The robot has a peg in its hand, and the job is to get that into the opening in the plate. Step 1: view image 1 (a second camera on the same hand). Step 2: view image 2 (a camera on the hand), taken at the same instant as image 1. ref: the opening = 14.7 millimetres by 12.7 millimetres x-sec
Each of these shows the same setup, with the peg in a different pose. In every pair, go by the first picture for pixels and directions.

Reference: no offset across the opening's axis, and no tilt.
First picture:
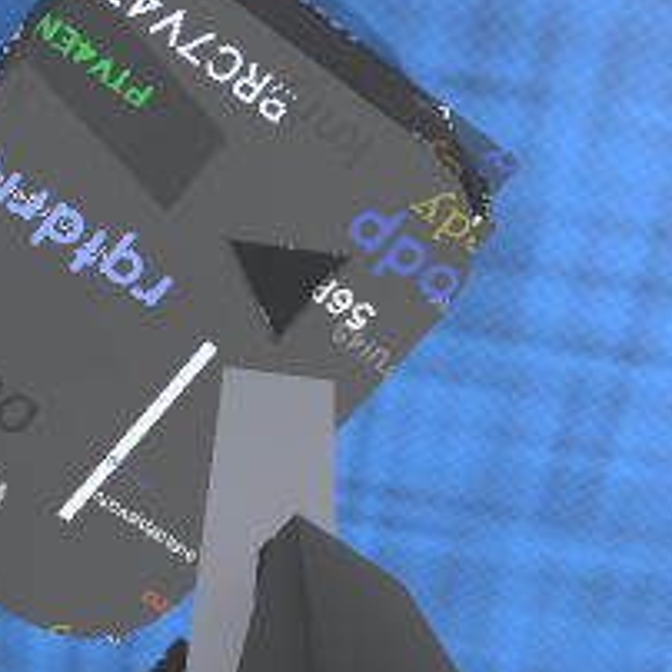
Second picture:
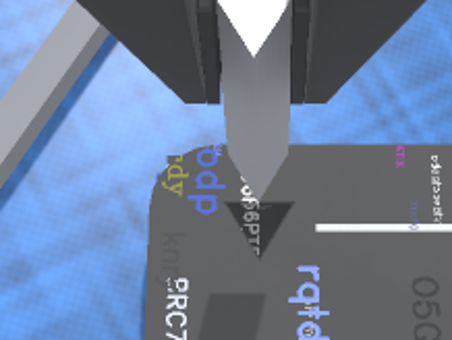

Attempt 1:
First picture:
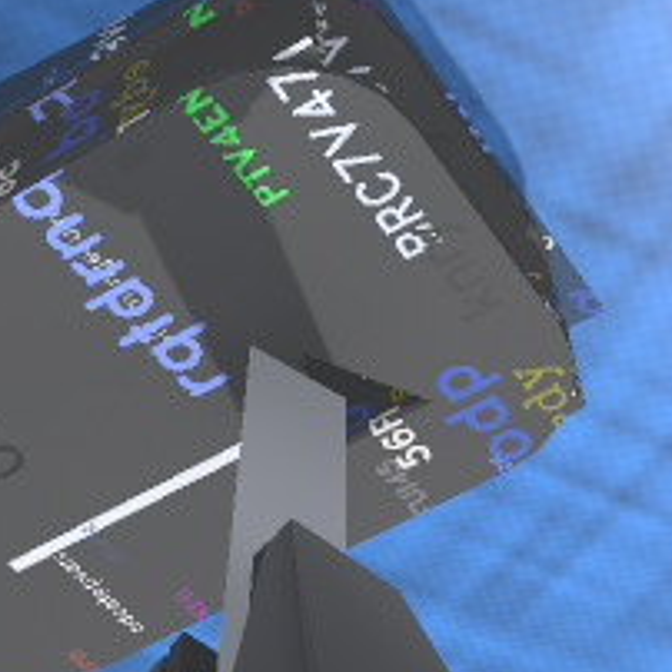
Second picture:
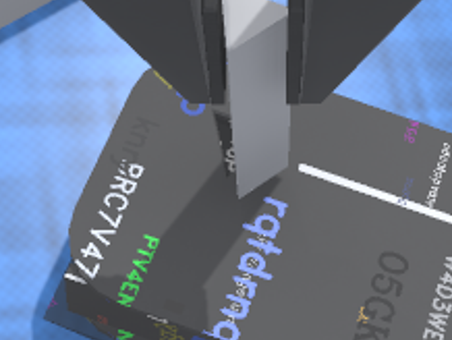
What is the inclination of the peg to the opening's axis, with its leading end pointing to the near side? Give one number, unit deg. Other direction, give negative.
-11
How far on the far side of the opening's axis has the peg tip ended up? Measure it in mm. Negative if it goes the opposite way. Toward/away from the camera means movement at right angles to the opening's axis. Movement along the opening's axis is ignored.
-3.5
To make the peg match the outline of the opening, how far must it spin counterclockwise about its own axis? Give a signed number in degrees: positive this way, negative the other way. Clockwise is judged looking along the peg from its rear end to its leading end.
6

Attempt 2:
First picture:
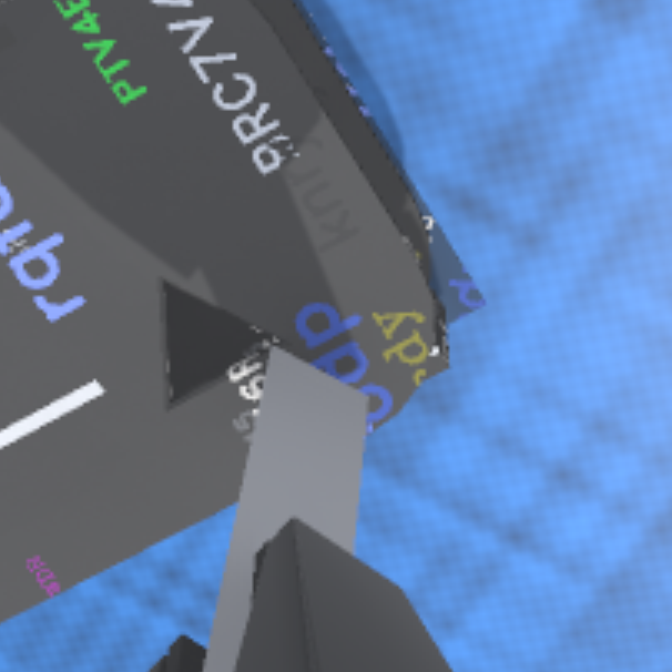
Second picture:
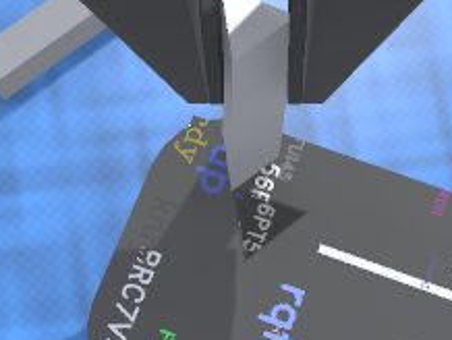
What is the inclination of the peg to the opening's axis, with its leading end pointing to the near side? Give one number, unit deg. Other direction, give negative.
2
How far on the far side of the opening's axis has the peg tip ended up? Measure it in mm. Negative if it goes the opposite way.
2.7
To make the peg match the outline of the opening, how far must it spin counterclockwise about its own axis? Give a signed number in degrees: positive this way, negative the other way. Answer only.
1

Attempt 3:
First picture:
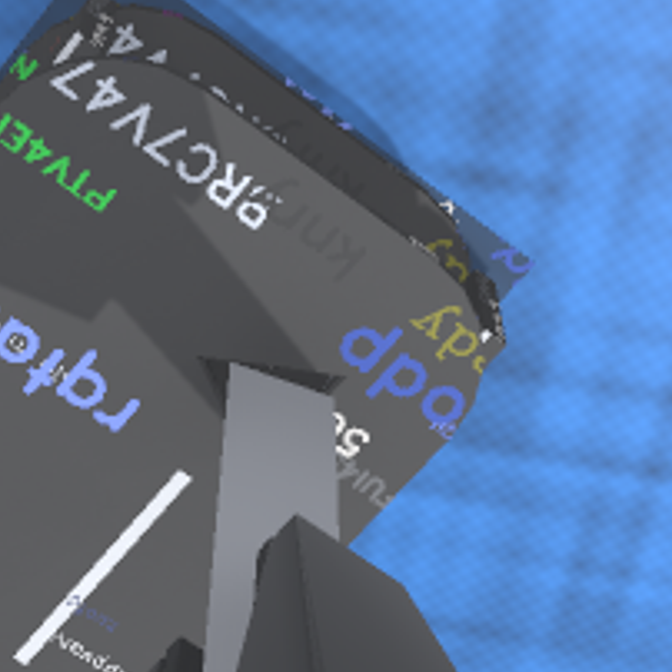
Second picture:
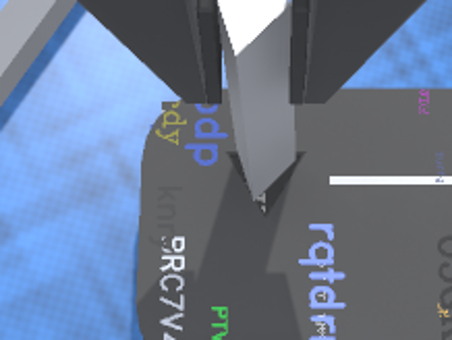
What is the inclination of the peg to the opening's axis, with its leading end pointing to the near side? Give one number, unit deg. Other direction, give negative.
-1
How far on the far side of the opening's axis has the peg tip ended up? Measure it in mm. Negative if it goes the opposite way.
-0.6
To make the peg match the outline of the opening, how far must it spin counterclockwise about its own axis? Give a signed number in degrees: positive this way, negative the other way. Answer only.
13
